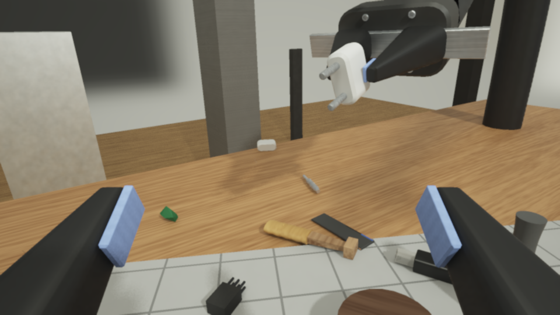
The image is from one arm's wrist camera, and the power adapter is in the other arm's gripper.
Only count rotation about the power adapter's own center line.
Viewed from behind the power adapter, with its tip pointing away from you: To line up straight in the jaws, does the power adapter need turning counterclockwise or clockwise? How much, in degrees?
10 degrees counterclockwise
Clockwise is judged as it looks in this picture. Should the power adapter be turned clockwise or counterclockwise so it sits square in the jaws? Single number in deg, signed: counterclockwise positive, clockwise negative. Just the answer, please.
-10
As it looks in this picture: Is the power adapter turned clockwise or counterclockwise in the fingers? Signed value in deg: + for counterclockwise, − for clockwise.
10
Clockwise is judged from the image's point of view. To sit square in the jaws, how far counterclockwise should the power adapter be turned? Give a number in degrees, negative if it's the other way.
-10
